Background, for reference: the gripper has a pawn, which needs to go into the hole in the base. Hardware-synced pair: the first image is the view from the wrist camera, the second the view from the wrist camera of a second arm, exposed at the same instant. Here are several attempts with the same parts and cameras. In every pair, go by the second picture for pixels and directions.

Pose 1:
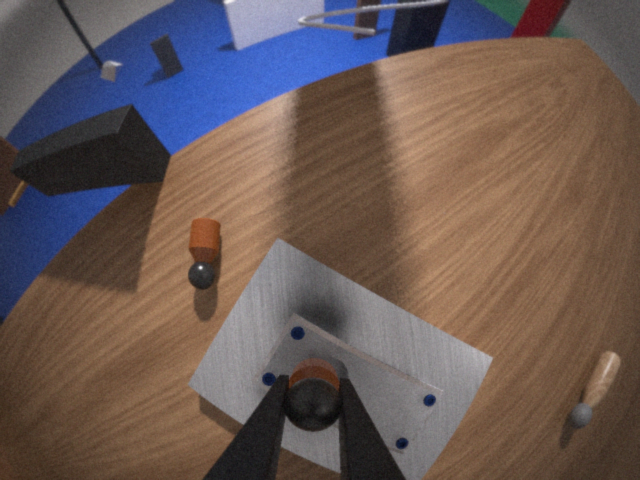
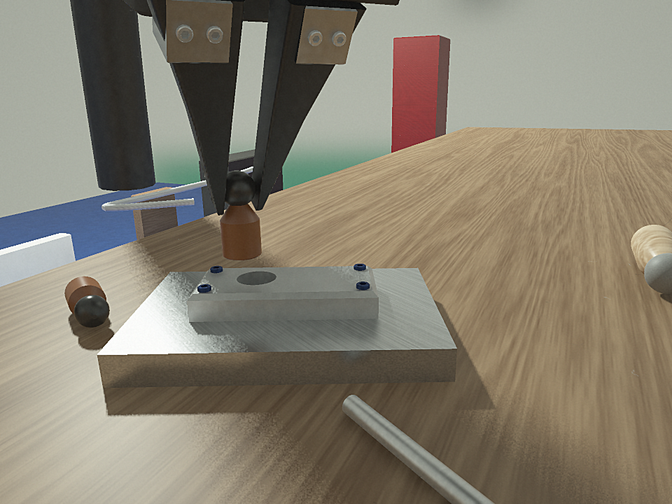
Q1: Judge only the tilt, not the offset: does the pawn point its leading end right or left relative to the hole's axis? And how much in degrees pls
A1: 0 degrees
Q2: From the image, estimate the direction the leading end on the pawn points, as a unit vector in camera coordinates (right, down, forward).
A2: [0.01, 0.95, 0.30]

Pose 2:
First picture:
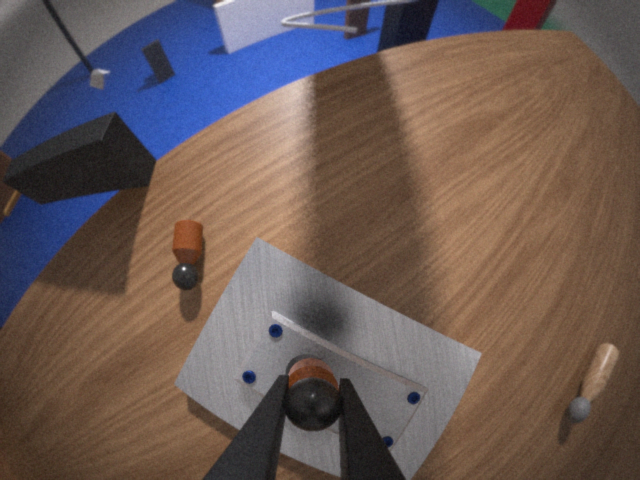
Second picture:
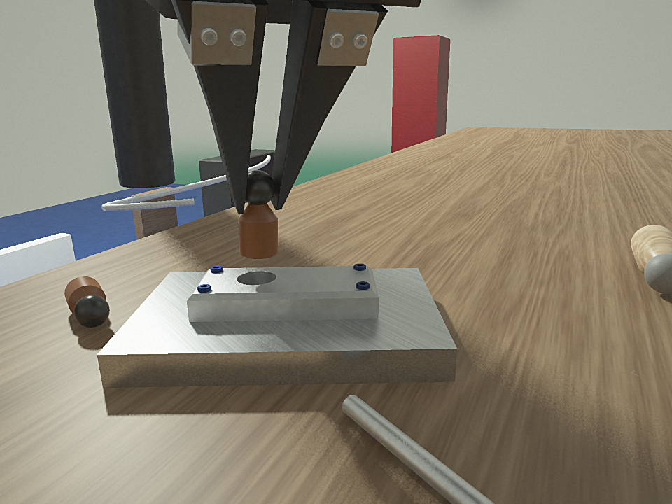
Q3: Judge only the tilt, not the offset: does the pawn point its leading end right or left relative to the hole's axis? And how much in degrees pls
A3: Left, 2 degrees
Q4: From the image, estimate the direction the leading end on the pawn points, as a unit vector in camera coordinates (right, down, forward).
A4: [-0.02, 0.96, 0.28]

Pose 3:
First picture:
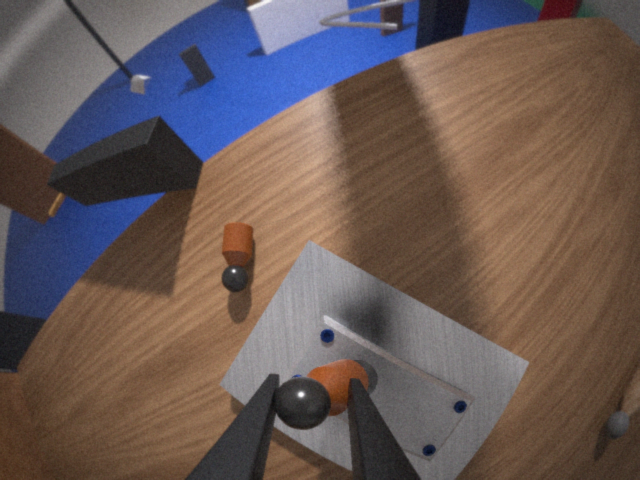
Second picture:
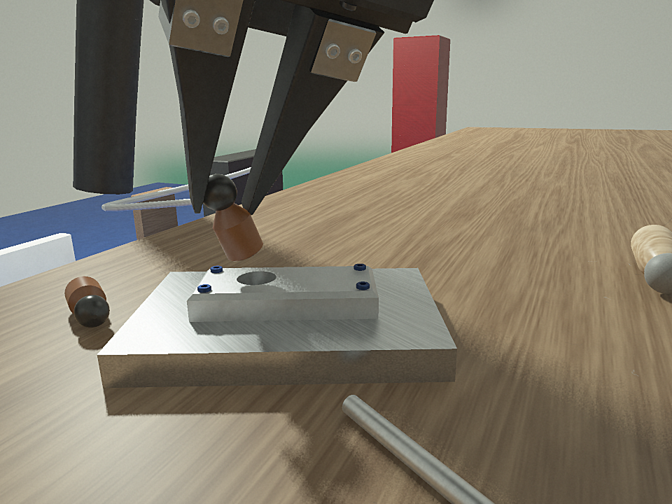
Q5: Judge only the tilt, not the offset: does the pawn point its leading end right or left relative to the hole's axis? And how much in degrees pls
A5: Right, 19 degrees
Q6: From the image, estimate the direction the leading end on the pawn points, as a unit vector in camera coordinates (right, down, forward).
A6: [0.31, 0.83, 0.46]

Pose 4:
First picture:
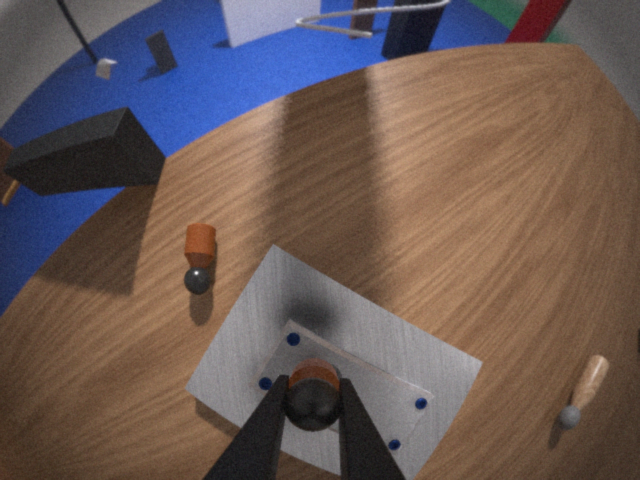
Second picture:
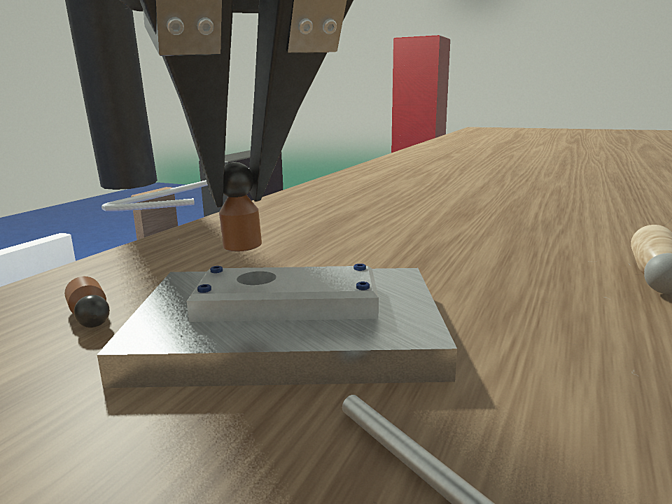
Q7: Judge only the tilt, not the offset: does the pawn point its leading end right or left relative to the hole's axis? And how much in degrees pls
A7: Right, 2 degrees
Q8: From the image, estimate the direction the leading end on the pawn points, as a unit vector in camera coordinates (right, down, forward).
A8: [0.05, 0.95, 0.32]

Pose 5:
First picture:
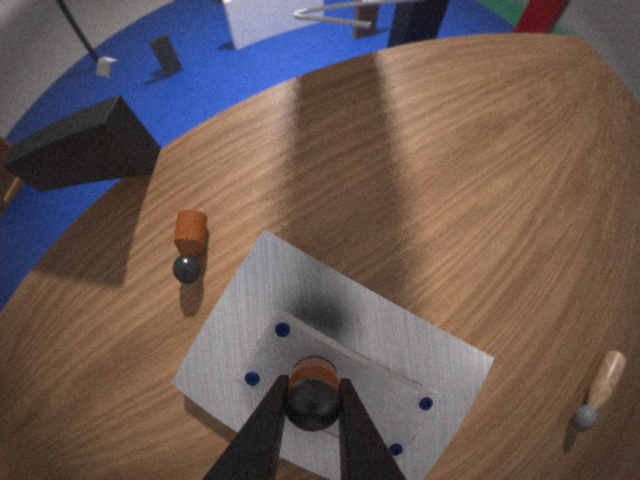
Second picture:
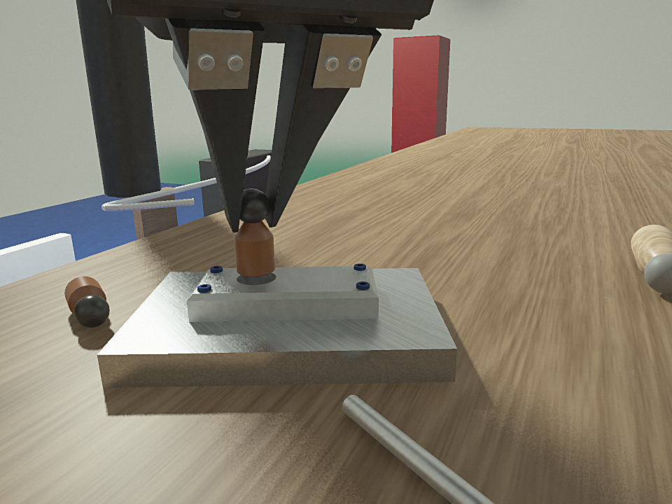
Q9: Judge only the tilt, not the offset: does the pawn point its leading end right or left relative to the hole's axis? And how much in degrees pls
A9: 0 degrees
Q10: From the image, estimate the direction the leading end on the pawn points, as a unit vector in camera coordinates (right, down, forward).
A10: [0.01, 0.95, 0.30]
